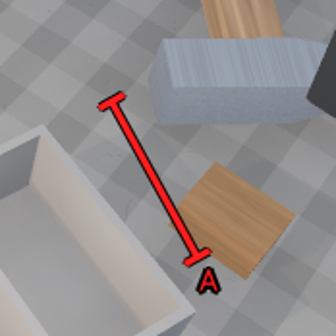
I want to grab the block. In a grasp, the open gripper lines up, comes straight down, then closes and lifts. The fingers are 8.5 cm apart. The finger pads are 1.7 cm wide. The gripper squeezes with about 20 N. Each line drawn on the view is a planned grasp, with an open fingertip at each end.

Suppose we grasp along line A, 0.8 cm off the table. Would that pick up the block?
No
